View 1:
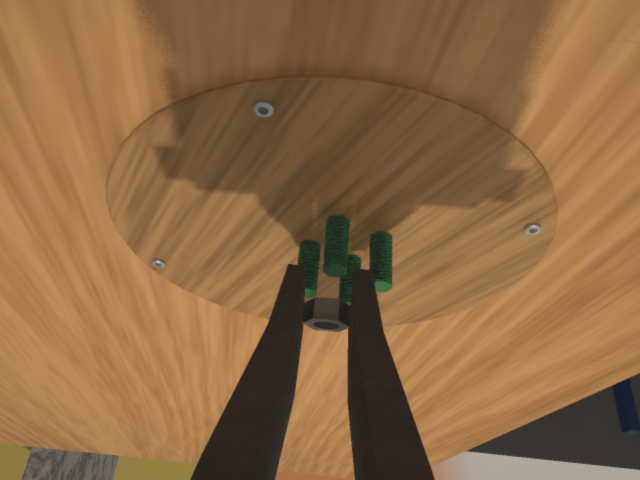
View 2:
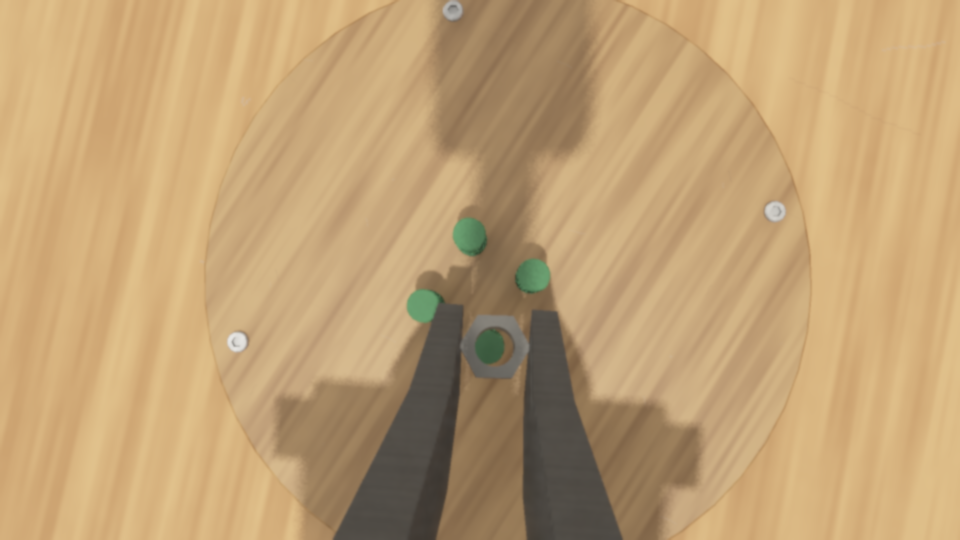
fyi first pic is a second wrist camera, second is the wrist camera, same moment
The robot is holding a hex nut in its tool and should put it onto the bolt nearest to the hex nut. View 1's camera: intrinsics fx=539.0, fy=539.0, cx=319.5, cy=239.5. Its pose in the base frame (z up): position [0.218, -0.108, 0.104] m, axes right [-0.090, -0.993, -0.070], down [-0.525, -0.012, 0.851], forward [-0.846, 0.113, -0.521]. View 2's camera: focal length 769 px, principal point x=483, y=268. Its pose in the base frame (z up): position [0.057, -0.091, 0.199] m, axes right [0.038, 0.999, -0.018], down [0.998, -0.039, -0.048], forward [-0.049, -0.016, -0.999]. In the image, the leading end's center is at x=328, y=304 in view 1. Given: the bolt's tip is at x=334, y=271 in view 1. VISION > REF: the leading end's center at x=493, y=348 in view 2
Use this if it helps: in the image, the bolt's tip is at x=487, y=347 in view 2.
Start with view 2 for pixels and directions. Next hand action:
Swing the hex nut's rear end 7° toward the bottom of the picture, pivoting on its leading end. Shift the hex nut 2 mm to the left. Then slide it straight on.
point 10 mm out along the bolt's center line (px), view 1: x=333, y=300
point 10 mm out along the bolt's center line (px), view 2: x=487, y=350
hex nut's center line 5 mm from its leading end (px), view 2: x=494, y=346
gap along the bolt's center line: 11 mm
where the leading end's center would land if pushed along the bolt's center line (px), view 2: x=494, y=345
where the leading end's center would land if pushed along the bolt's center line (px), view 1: x=330, y=272
